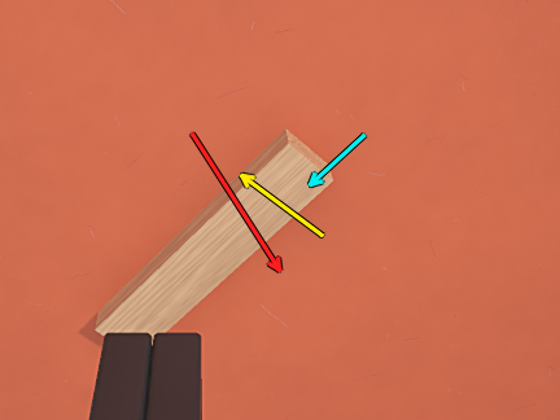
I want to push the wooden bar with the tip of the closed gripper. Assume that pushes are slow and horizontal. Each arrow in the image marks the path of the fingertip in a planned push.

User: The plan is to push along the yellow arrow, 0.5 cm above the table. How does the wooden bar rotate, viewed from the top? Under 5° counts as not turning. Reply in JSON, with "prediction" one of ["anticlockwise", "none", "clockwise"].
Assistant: {"prediction": "anticlockwise"}
